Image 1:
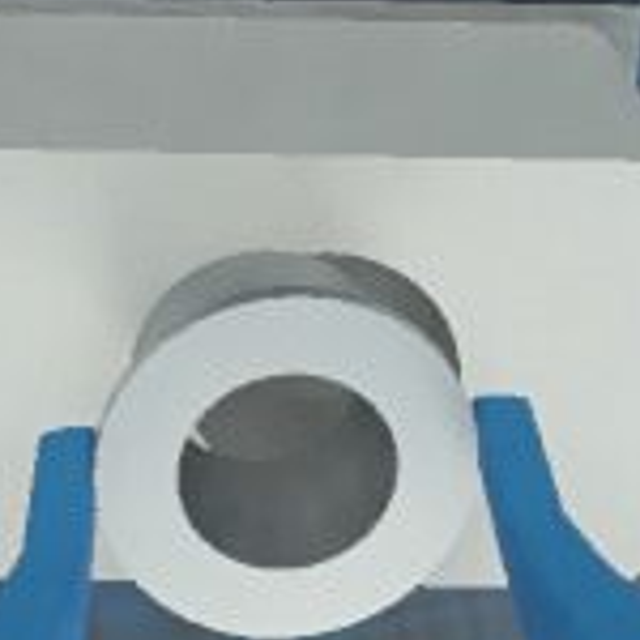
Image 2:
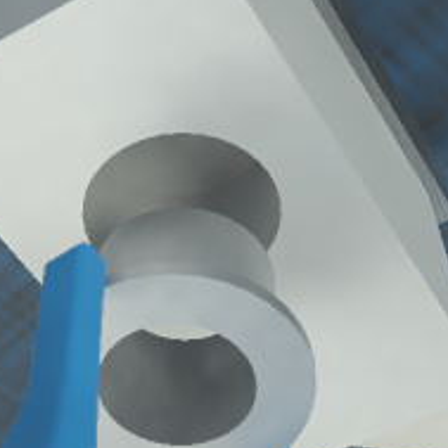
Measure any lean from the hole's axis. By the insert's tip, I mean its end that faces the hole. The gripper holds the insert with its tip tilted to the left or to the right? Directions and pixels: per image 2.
The tip is tilted to the right.
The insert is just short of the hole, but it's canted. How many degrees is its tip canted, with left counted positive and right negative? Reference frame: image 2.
-3°
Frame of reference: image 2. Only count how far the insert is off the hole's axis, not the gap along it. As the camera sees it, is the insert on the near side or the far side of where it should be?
the far side
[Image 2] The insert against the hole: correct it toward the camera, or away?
toward the camera
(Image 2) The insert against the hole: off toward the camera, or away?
away
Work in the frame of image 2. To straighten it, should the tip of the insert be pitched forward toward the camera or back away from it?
The tip should be pitched forward toward the camera.
